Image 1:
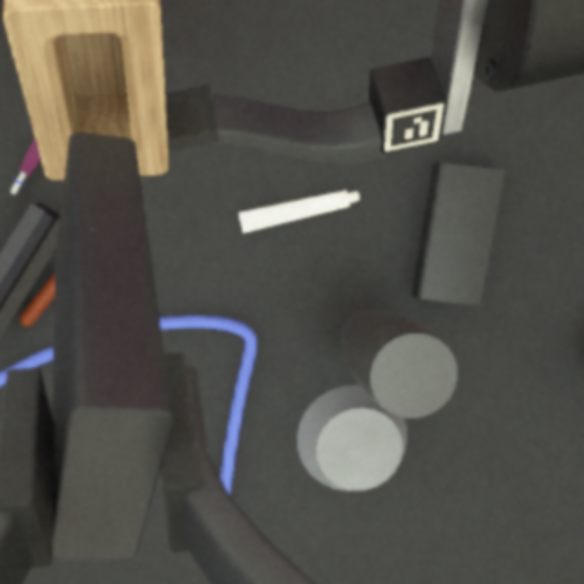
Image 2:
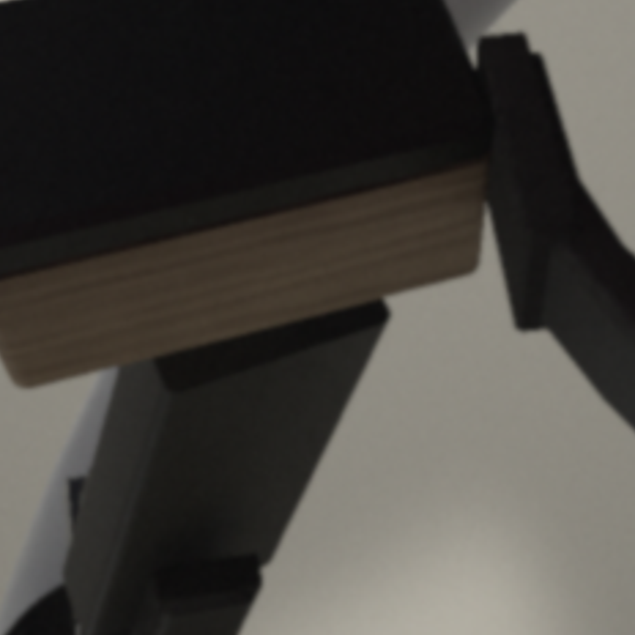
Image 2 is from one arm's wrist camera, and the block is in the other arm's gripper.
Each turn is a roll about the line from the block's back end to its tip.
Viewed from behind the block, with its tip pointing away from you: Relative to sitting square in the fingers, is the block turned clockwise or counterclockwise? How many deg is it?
Clockwise, 14 deg
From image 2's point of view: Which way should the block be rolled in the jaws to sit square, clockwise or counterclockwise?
Clockwise
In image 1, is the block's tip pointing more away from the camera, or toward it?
Away
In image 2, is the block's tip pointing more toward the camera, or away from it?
Toward
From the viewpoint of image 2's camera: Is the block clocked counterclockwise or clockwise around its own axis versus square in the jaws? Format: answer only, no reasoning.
Counterclockwise
